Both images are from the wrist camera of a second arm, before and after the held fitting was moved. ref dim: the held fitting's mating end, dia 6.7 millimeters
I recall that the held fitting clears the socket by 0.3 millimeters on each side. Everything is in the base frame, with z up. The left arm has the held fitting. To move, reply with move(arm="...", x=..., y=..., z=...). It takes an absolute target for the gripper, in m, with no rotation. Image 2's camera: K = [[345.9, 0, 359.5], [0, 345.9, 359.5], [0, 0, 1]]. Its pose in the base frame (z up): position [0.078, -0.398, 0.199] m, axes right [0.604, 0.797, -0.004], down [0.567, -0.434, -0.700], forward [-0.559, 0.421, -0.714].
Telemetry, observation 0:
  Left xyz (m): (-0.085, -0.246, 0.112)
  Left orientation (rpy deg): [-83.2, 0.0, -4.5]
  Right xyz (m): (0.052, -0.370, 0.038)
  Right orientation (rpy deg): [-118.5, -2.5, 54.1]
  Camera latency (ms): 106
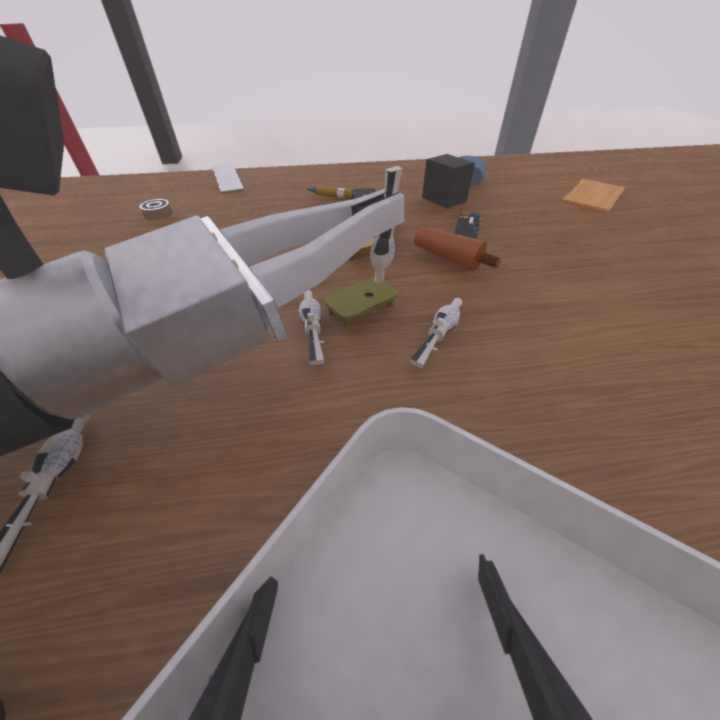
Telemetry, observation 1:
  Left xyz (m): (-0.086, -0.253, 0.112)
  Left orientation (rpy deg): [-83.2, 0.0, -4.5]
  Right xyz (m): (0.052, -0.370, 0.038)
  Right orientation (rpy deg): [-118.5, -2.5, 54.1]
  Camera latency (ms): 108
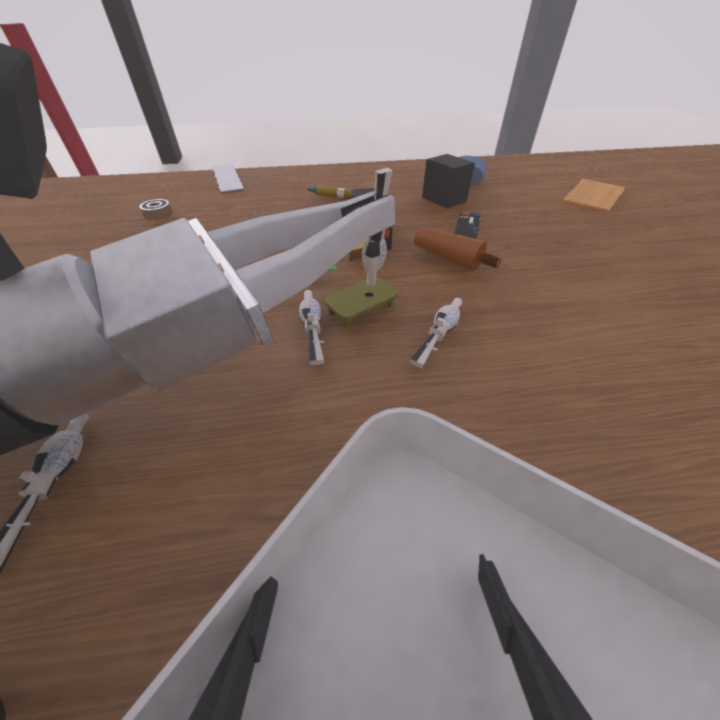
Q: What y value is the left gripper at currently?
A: -0.253 m
